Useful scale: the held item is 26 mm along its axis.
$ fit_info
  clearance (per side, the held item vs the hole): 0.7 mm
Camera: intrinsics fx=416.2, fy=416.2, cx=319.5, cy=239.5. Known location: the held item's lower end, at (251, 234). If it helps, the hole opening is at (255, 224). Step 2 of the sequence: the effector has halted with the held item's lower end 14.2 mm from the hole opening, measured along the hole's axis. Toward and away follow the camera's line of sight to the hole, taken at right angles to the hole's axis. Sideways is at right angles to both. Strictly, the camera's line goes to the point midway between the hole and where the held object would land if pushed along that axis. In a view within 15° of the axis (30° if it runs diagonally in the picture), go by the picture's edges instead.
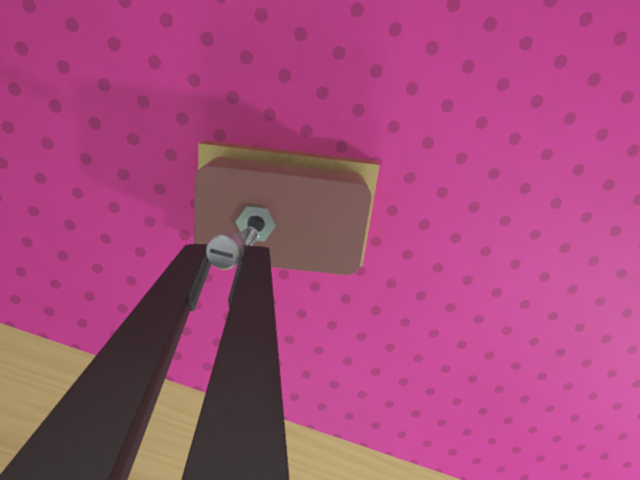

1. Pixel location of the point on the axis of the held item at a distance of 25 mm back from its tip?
(222, 252)
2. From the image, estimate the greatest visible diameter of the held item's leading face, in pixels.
15 px
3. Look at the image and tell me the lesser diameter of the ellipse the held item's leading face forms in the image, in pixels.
14 px
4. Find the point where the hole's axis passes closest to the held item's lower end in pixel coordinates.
(250, 236)
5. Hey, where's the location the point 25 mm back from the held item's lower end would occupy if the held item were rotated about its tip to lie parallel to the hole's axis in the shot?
(239, 261)
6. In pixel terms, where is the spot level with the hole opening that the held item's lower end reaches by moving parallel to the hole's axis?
(256, 222)
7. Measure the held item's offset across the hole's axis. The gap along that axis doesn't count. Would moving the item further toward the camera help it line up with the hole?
No
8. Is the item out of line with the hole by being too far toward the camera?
Yes
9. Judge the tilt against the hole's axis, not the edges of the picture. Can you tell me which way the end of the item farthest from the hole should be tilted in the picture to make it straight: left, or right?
Right
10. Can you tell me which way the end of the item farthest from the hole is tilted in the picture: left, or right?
Left
